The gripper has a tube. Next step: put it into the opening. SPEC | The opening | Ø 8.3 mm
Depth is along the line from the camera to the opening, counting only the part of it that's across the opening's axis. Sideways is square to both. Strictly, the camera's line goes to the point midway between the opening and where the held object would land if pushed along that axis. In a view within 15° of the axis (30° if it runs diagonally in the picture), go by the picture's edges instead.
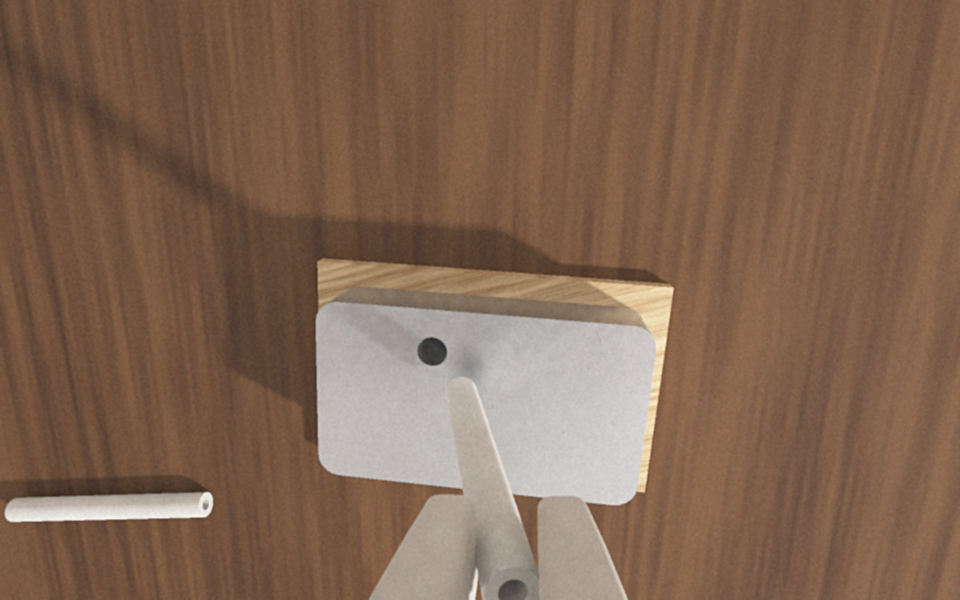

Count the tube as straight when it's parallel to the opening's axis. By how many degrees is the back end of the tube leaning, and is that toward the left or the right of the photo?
11°, toward the right.

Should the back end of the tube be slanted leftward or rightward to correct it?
It should be slanted leftward.

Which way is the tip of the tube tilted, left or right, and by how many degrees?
Left, 11 degrees

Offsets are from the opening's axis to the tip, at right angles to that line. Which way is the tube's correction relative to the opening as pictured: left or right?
Left

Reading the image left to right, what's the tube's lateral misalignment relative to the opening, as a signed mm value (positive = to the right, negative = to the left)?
+11.4 mm

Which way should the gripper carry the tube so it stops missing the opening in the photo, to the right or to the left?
It should carry it to the left.

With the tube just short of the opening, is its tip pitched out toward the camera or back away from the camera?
Back away from the camera

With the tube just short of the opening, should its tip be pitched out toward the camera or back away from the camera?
Out toward the camera

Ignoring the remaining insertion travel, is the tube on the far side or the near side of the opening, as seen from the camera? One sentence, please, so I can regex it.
It is on the far side.
